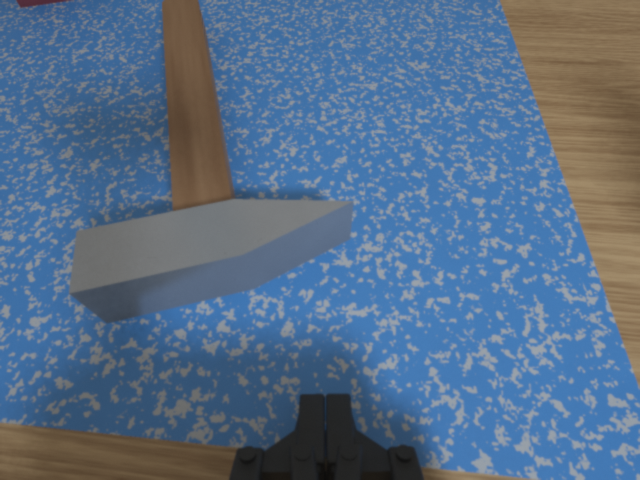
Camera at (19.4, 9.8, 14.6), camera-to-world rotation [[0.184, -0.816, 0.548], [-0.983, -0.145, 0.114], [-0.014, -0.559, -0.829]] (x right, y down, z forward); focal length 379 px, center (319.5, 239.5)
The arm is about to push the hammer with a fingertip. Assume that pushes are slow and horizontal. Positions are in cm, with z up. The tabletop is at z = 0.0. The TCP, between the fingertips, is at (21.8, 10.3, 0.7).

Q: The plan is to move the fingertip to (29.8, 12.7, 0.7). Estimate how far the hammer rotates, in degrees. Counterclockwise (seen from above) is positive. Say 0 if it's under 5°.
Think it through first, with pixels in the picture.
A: The push goes from (325, 408) to (304, 216).
In the picture, it goes mostly up.
The center of mass is at (200, 230). Projected to the push's height, it's at (204, 239).
The push's line passes right of the center of mass.
Pushing up, right of the center of mass, turns it counterclockwise.
Answer: 26
